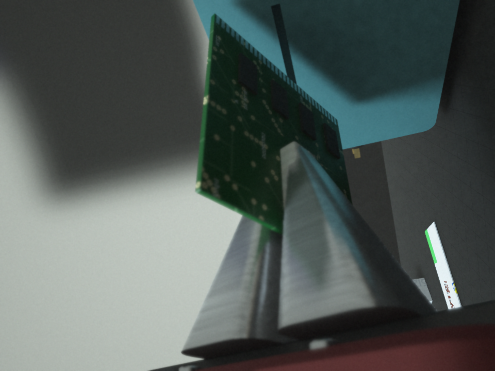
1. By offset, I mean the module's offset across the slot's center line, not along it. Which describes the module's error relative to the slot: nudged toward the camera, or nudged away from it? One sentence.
It's nudged toward the camera.
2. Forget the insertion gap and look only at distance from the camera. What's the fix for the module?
Move it away from the camera.
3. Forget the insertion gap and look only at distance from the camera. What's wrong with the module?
Too close to the camera.
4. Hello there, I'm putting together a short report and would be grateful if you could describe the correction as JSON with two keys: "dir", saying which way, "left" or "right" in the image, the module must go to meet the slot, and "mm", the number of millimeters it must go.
{"dir": "right", "mm": 2.9}
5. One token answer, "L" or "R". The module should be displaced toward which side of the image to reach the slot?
R
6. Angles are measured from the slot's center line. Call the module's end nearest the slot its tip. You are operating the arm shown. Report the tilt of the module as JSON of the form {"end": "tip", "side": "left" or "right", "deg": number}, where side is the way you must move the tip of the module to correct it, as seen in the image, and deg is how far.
{"end": "tip", "side": "left", "deg": 4.1}
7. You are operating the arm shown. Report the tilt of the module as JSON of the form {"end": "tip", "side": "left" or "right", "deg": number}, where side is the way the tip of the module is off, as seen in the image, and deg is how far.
{"end": "tip", "side": "right", "deg": 4.1}
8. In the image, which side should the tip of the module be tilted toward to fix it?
Left
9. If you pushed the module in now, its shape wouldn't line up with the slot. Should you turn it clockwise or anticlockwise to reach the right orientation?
Turn it clockwise.
